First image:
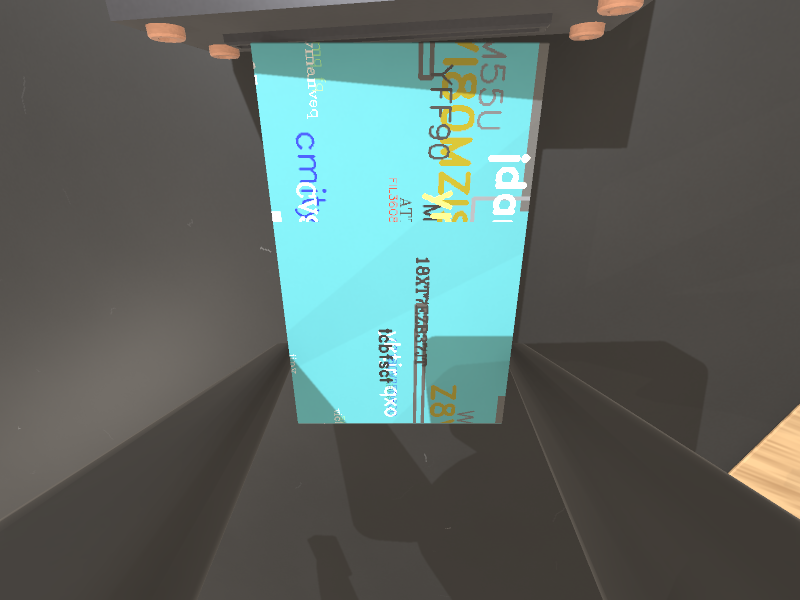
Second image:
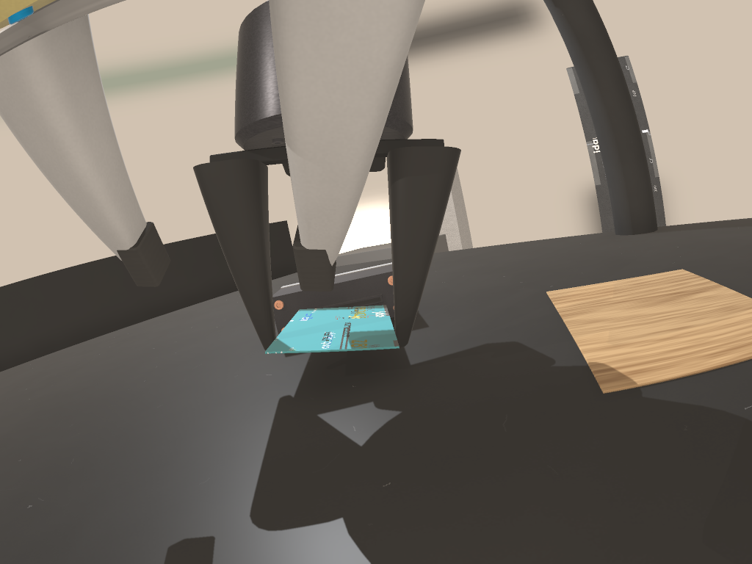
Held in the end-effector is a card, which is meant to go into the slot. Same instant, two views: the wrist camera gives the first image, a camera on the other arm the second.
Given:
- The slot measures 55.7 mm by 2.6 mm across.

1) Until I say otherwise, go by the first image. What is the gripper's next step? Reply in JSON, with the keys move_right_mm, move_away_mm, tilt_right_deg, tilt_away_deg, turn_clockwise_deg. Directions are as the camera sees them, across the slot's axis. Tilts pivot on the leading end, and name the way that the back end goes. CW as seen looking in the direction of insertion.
{"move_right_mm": -3.6, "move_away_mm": 0.3, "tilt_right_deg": 1, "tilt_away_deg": 0, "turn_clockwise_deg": -9}
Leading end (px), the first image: (400,42)
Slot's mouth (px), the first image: (380,39)
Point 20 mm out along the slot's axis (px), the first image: (384,156)
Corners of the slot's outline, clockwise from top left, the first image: (234,46), (541,27), (539,31), (242,48)
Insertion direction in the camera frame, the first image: [-0.02, -0.92, -0.39]
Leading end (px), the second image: (342,307)
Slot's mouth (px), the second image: (336,308)
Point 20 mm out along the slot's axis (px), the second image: (335,315)
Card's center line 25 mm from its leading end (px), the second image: (340,316)
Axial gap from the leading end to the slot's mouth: 0.7 mm
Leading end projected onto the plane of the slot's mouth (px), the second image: (342,307)
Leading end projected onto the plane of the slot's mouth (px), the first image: (399,38)

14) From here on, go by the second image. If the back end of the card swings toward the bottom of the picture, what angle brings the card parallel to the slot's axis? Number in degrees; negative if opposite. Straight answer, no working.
0
